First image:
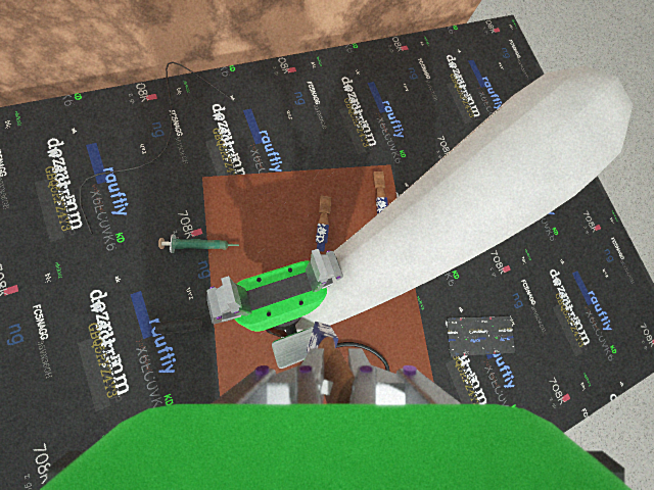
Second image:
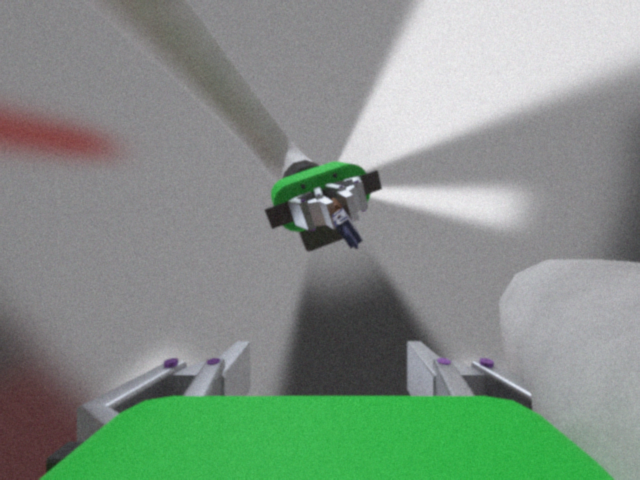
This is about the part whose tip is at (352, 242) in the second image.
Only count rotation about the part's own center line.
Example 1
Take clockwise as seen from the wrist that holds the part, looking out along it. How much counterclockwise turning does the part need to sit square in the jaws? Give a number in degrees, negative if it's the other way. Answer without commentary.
17
